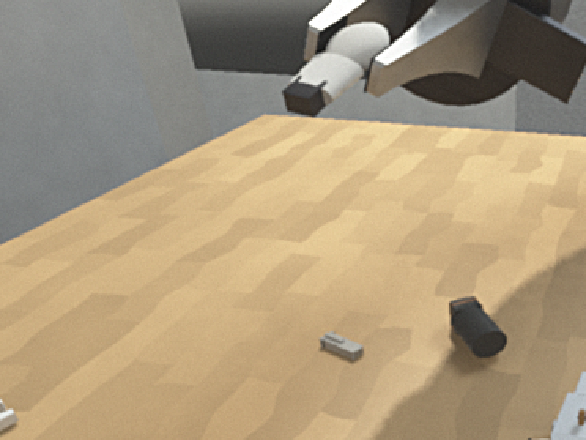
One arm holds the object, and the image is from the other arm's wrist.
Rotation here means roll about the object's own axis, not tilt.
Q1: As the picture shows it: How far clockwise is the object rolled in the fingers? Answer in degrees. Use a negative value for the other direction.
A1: -18
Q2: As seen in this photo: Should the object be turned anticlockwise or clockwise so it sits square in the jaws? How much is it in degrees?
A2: clockwise, 18°
